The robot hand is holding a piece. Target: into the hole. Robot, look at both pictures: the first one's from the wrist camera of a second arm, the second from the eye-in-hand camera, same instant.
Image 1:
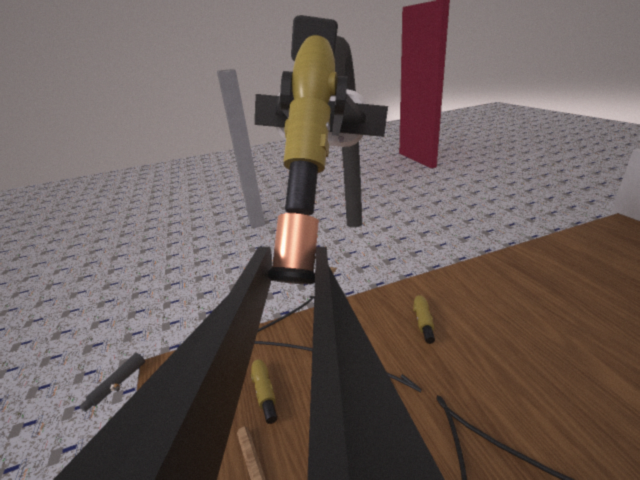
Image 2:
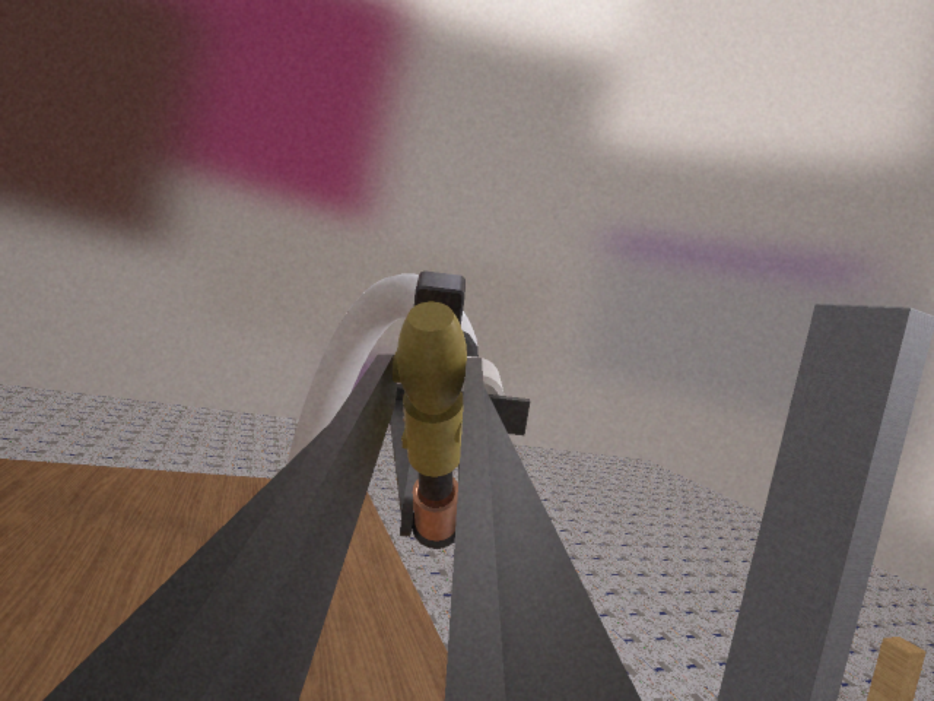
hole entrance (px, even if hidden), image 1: (298, 218)
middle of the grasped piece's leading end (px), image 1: (299, 212)
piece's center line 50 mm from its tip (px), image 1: (311, 99)
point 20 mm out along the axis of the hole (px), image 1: (303, 172)
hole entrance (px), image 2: (436, 490)
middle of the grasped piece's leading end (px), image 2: (436, 486)
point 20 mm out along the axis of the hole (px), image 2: (435, 457)
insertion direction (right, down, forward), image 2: [-0.03, 0.73, 0.69]
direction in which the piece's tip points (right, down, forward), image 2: [-0.03, 0.73, 0.69]
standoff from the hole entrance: 2.8 mm
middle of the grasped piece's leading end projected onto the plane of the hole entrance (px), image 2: (436, 490)
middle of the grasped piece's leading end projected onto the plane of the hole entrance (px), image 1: (298, 218)

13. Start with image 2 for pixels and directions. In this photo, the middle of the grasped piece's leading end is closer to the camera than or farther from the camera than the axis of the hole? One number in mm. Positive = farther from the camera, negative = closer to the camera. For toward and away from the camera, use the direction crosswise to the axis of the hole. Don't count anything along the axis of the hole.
0.0
